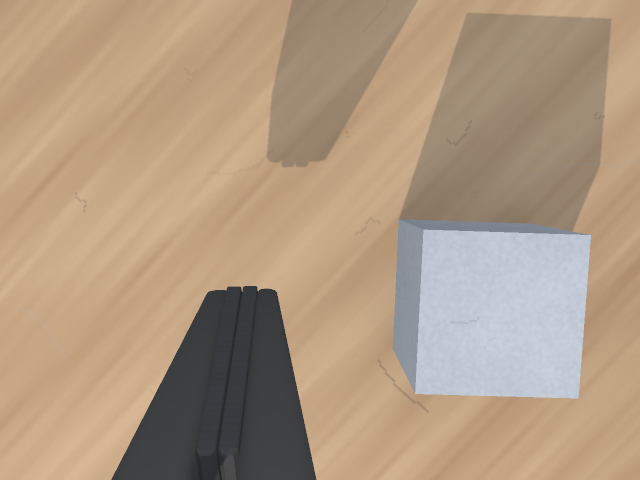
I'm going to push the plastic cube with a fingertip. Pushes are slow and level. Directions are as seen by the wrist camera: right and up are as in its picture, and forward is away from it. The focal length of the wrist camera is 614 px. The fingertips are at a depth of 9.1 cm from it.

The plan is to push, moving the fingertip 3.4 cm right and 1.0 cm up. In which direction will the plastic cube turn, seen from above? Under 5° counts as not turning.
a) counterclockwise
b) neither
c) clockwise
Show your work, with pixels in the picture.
The push goes from (244, 307) to (472, 239).
In the picture, it goes mostly right.
The center of mass is at (479, 299). Projected to the push's height, it's at (491, 308).
The push's line passes above the center of mass.
Pushing right, above the center of mass, turns it clockwise.
Answer: c

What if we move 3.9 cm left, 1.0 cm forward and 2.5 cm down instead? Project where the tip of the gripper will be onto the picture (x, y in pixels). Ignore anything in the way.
(16, 450)

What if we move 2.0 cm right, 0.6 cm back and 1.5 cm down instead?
(384, 422)
